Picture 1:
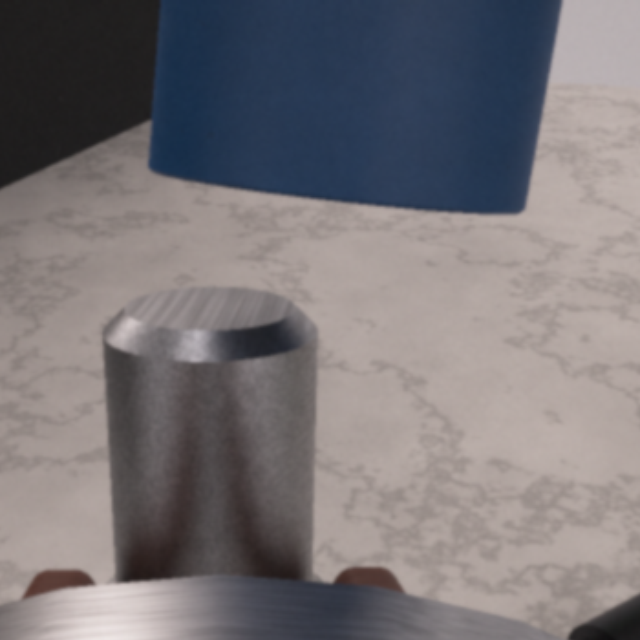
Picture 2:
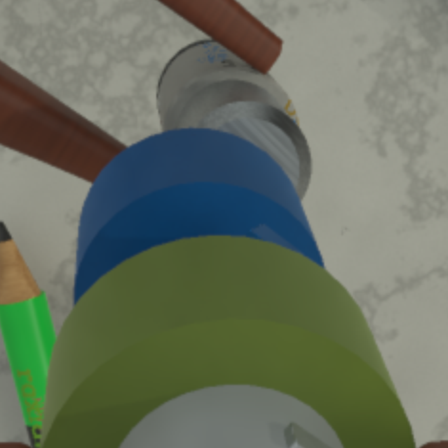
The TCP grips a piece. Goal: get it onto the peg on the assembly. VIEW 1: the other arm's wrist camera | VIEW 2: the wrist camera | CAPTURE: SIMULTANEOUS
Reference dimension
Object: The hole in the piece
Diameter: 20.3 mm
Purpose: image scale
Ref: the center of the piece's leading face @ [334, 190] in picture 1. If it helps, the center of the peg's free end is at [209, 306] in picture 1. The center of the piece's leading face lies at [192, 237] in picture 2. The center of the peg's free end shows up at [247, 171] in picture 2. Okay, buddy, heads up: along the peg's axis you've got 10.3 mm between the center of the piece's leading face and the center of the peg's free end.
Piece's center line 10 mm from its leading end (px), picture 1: [351, 59]
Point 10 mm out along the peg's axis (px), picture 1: [208, 189]
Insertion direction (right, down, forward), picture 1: [0.01, 0.92, 0.39]
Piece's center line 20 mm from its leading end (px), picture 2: [202, 303]
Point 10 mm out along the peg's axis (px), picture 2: [254, 186]
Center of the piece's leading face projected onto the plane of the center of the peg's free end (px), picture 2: [188, 218]
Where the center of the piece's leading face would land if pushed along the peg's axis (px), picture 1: [330, 314]
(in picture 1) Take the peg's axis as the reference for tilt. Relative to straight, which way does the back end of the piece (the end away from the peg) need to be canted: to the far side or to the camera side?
Camera side
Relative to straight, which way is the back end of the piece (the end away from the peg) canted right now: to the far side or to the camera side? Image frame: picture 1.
Far side
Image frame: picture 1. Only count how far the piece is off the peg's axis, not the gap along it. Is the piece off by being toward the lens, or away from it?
Toward the lens, 2.5 mm.
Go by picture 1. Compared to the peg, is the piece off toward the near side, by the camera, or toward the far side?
Toward the near side, 2.5 mm.
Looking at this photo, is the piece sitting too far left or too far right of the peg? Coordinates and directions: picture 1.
It's sitting too far right.
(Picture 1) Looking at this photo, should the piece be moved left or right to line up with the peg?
It should be moved left.
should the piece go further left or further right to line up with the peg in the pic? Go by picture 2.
further right
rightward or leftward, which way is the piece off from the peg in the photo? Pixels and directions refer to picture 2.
leftward
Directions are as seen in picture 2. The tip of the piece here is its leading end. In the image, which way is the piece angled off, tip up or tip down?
Tip up
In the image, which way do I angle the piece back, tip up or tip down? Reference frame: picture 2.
Tip down
